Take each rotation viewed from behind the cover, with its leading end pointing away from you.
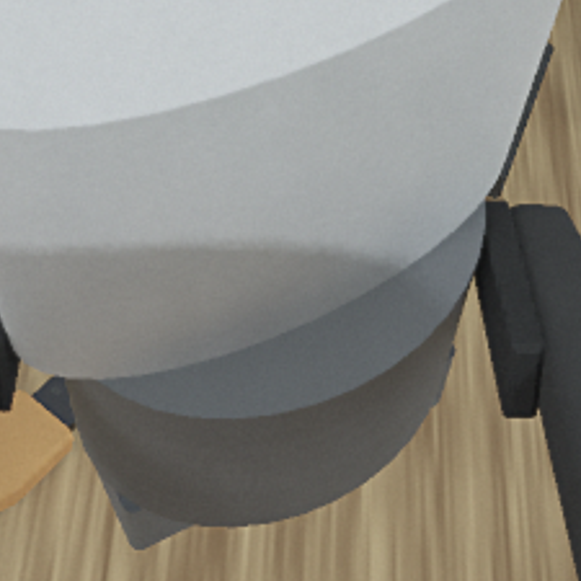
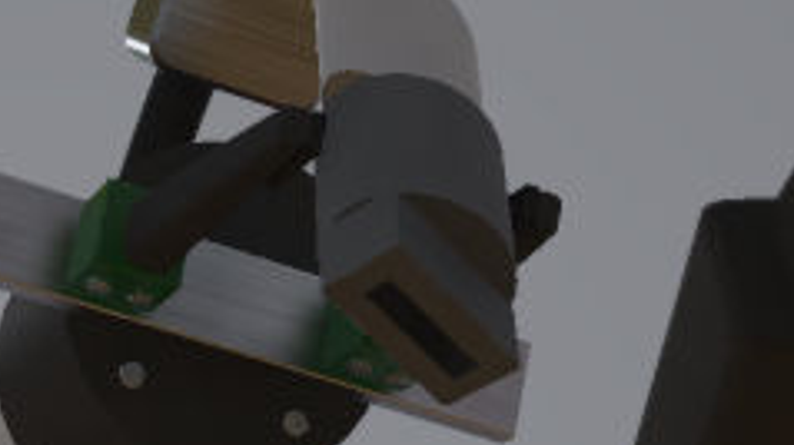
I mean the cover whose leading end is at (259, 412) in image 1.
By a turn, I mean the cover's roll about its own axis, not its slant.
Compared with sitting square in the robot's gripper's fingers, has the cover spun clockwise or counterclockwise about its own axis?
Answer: counterclockwise
